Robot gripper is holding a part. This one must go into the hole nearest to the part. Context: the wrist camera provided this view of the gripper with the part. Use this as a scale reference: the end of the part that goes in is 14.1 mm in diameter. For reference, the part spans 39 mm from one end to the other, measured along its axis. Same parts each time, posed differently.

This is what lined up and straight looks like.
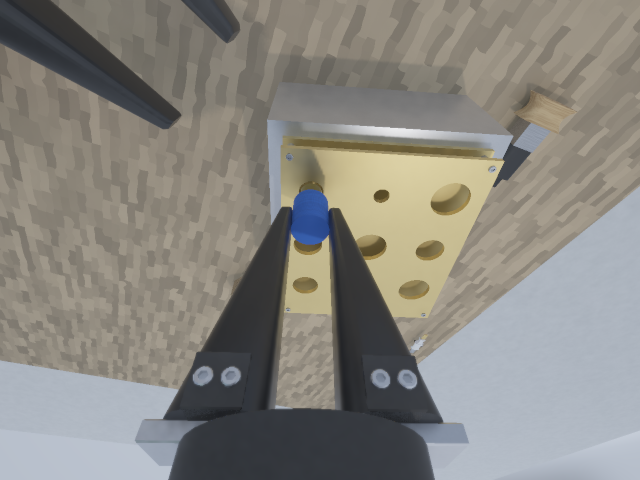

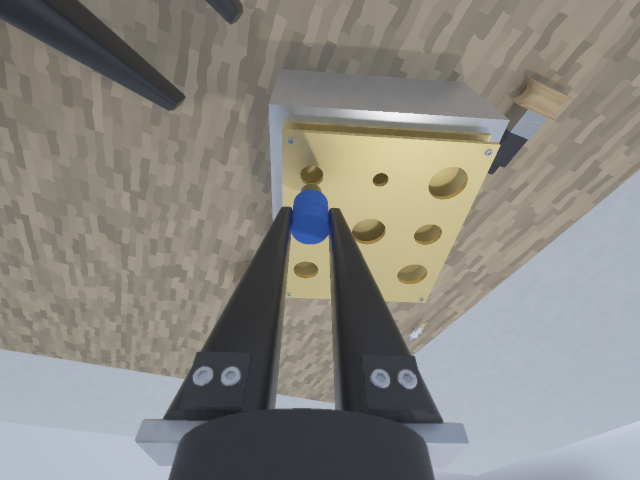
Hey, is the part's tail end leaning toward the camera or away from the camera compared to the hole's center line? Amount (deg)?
0.9 deg toward
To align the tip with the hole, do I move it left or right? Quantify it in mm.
0 mm
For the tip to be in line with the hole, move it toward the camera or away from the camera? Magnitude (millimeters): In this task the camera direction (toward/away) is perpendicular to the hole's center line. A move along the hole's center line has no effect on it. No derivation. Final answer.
5 mm toward
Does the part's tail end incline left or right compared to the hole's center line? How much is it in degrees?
0.1 deg left
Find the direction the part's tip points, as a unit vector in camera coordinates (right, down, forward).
[0.00, -0.65, 0.76]
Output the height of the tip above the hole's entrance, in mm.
11

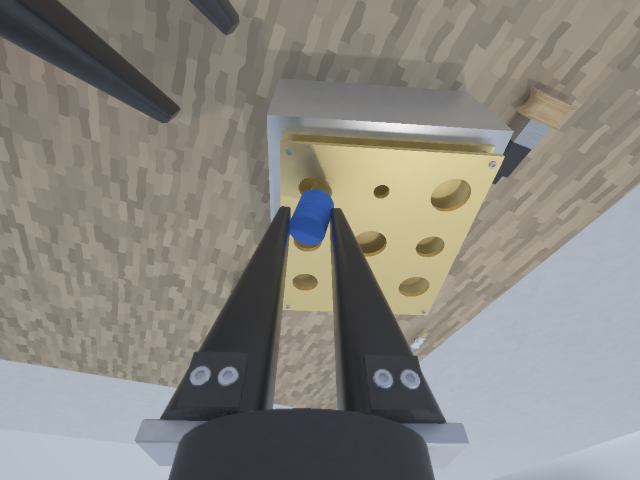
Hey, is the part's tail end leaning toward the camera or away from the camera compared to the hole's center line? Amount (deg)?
3.8 deg away
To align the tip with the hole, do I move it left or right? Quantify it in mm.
7 mm left
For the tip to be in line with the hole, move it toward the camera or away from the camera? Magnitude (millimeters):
1 mm toward
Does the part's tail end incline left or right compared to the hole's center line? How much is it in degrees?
13.5 deg left
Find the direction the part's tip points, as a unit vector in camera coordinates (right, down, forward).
[0.23, -0.68, 0.70]
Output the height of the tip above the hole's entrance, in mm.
2

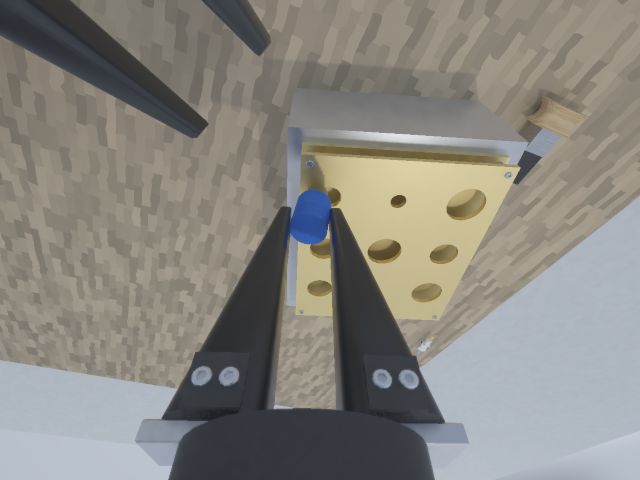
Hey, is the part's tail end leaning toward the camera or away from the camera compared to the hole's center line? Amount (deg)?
0.9 deg toward
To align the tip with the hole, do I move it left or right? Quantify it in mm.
8 mm right
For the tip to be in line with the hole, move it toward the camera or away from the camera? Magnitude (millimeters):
5 mm away
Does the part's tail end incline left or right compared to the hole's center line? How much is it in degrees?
7.2 deg left
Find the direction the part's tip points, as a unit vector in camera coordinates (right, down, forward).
[0.12, -0.63, 0.76]
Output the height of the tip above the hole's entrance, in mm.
1

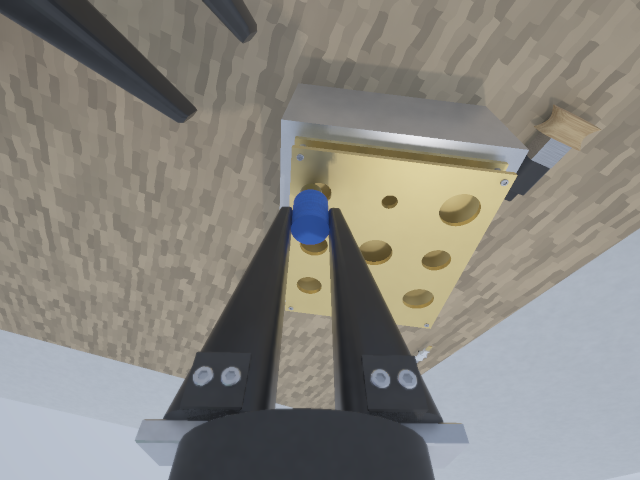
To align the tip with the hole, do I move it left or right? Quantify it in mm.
6 mm right
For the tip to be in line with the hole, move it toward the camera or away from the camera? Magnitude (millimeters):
1 mm away
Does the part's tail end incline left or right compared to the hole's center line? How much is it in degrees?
4.8 deg right
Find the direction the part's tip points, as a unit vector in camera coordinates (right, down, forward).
[0.00, -0.65, 0.76]
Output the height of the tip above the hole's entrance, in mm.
2
